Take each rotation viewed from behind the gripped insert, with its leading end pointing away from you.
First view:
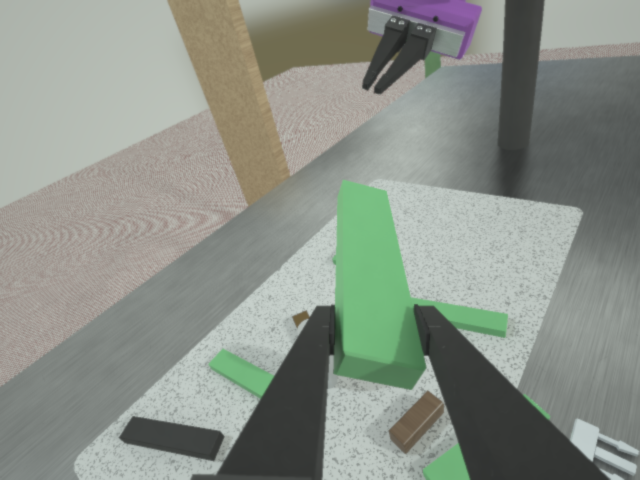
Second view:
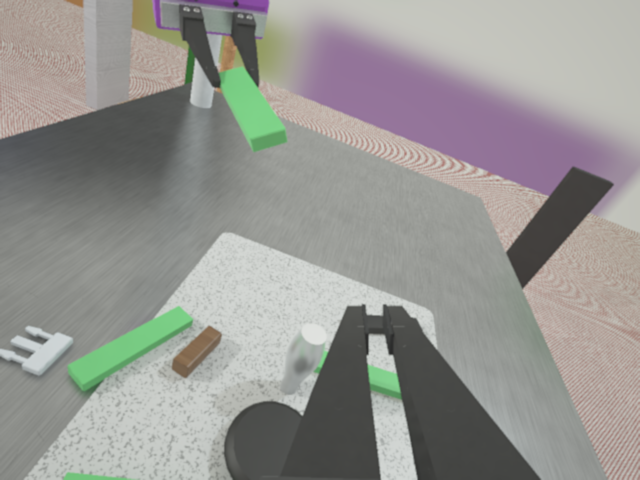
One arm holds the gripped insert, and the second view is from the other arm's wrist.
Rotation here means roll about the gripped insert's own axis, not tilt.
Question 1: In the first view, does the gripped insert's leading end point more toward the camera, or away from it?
Away
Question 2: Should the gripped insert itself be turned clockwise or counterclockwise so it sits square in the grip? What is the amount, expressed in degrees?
Counterclockwise, 17.1°
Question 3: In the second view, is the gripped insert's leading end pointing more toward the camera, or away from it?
Toward
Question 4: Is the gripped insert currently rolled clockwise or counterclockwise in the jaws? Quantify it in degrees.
Clockwise, 17.1°
